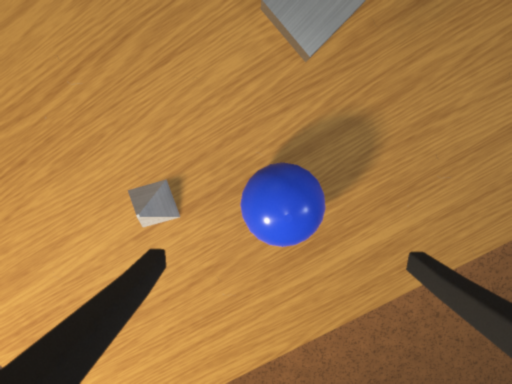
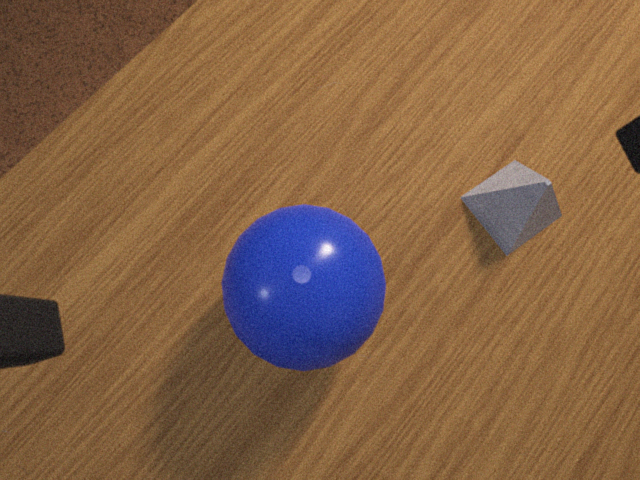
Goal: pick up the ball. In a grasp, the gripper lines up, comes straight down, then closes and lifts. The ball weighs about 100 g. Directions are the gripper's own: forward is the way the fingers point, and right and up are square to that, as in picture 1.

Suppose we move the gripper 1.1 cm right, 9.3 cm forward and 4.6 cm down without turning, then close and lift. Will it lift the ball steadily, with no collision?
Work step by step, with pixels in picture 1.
Open fingertips: (222, 254) and (343, 255)
Their height above the table: 4.8 cm
Way in: clear.
Between the pads: nothing. They close 0.3 cm to the side of it.
Answer: No

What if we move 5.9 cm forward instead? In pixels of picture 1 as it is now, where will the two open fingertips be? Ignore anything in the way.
(196, 213) and (352, 215)

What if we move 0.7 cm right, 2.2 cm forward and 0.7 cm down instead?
(196, 250) and (393, 252)
